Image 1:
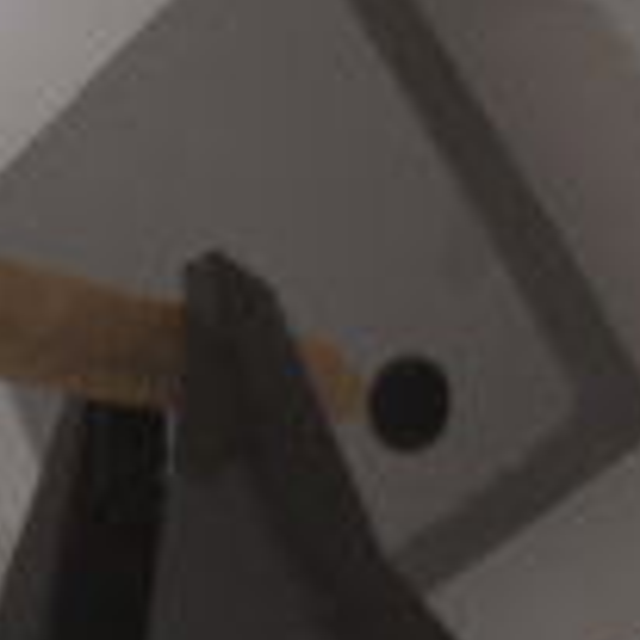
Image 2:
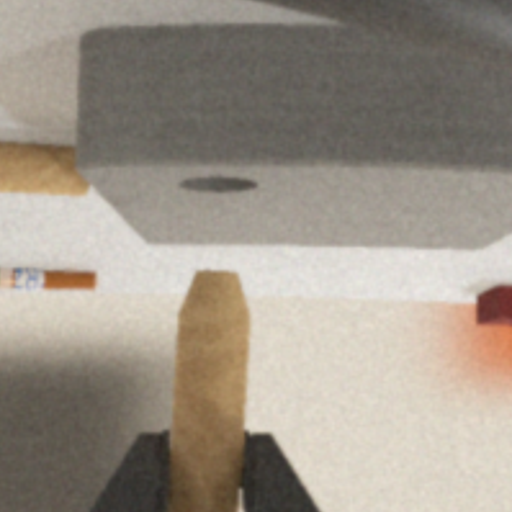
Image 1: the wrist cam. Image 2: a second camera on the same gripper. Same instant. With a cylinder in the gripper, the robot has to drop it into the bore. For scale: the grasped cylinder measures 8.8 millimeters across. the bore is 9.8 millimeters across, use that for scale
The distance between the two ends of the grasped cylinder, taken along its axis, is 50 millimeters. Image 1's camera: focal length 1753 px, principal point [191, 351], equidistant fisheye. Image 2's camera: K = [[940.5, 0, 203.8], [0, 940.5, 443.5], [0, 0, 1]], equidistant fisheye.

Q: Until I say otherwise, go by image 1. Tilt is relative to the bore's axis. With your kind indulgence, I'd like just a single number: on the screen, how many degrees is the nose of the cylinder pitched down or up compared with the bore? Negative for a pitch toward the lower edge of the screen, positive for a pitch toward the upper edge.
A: -2.0°
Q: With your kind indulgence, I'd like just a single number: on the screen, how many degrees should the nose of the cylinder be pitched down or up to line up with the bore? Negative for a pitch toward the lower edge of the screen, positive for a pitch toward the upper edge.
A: +2.0°
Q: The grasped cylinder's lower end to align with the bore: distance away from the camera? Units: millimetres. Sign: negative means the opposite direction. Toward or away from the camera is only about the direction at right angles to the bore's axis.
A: 0.0
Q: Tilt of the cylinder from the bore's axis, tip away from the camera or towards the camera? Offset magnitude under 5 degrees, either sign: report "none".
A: none
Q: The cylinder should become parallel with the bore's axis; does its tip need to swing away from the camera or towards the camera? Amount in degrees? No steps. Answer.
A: Towards, 2.0 degrees
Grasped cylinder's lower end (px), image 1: [343, 392]
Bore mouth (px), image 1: [408, 403]
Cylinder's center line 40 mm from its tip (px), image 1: [39, 327]
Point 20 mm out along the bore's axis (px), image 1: [279, 384]
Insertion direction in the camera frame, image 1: [0.65, 0.11, 0.75]
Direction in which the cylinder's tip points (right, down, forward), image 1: [0.62, 0.14, 0.77]
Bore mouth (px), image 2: [218, 184]
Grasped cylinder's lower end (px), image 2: [217, 271]
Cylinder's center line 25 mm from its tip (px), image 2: [205, 478]
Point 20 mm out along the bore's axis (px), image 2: [217, 348]
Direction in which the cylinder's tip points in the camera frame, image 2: [0.06, -0.99, -0.09]
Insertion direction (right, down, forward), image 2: [0.01, -1.00, -0.08]
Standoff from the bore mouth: 10.7 mm
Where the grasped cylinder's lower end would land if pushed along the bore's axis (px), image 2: [217, 185]
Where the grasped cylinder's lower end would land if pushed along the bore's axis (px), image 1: [408, 402]
